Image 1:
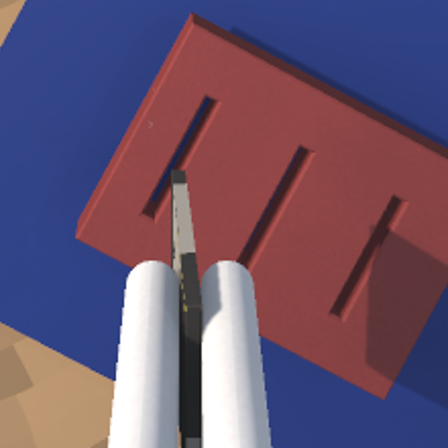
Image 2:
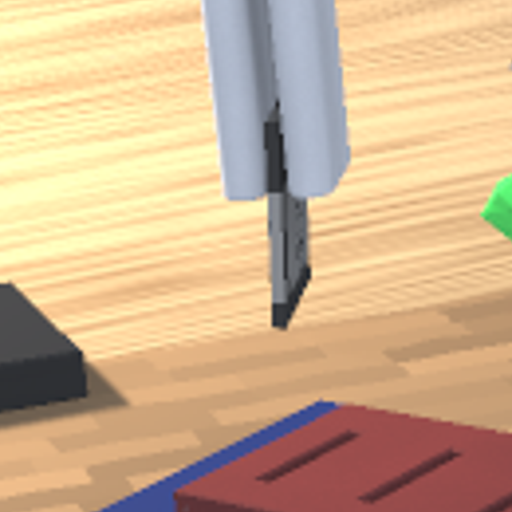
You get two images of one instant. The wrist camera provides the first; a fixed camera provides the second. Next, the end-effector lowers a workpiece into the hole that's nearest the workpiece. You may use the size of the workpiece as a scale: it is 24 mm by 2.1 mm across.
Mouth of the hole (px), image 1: (180, 159)
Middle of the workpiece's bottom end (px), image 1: (178, 245)
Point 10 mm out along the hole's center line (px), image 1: (181, 187)
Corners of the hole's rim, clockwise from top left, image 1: (206, 97), (218, 103), (154, 221), (142, 215)
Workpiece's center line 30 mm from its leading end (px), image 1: (192, 391)
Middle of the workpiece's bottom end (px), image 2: (292, 304)
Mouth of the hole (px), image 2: (311, 455)
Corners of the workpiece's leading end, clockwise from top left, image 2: (297, 279), (310, 279), (286, 330), (272, 330)
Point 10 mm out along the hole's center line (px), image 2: (306, 394)
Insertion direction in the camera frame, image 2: [0.04, 0.93, 0.37]
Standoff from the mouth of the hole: 25.2 mm
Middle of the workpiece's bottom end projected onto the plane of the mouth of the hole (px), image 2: (304, 458)
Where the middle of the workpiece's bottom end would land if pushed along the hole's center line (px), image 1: (175, 165)
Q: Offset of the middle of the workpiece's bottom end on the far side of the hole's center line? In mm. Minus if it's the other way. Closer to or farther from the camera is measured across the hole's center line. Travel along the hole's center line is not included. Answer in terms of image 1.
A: 1.2
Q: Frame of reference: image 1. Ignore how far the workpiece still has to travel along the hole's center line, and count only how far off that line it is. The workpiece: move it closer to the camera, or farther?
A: Closer
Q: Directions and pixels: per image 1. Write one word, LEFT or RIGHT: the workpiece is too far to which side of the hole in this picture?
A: LEFT
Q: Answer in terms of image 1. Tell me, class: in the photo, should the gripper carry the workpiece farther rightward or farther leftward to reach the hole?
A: It should carry it farther rightward.
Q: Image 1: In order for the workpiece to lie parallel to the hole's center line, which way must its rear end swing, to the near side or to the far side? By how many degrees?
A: Near side, 1 degree
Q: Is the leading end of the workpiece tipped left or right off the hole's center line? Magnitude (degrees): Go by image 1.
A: Left, 2 degrees
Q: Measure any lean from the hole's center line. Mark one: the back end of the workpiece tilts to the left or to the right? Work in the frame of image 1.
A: right
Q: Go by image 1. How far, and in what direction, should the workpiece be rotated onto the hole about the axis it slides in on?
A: 29 degrees clockwise
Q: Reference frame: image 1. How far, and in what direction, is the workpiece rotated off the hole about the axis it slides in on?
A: 29 degrees counterclockwise
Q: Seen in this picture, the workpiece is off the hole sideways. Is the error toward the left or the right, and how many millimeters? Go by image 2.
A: Toward the left, 1.0 mm
